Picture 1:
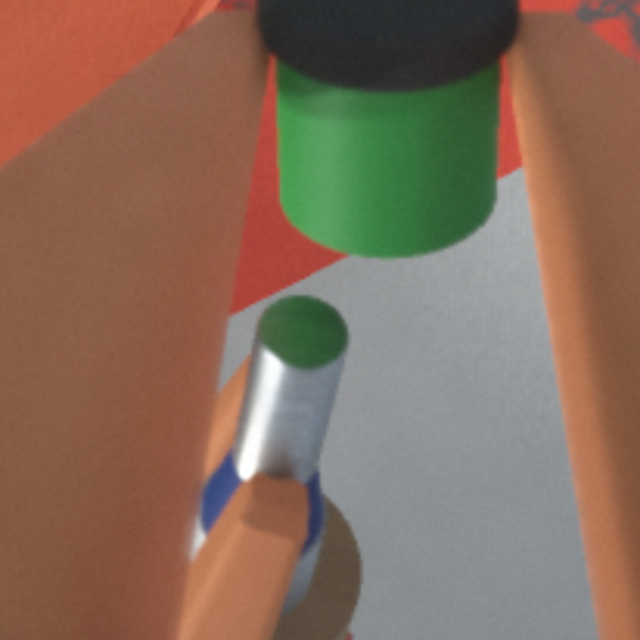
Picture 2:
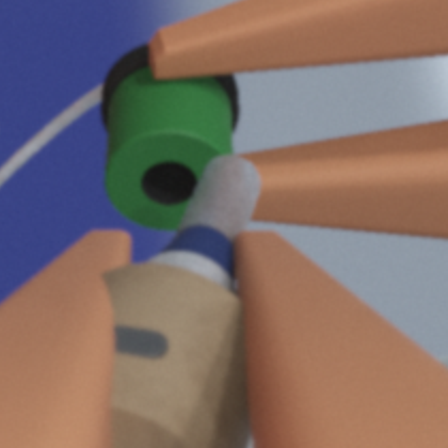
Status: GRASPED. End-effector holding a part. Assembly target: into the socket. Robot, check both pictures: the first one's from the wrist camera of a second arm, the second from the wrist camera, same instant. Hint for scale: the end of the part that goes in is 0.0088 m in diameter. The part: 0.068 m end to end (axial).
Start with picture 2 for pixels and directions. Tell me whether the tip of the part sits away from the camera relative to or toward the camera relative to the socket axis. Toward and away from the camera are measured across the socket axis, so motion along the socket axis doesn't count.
toward
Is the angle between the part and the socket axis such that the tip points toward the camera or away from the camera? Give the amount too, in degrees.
away, 10°
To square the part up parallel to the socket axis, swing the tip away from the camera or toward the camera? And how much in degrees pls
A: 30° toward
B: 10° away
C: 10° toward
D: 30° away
C
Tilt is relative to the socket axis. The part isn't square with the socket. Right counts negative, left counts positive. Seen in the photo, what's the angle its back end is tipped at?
13°
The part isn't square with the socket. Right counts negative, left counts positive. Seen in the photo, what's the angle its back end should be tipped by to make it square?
-13°
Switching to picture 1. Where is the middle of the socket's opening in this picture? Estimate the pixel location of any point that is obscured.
(388, 194)
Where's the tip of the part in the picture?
(303, 331)
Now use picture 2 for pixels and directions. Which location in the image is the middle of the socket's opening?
(169, 183)
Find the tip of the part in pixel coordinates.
(232, 180)
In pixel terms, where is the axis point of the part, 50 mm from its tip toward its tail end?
(148, 391)
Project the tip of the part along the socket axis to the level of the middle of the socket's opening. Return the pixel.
(230, 143)
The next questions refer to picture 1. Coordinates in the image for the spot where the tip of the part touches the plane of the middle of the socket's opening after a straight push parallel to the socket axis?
(301, 255)
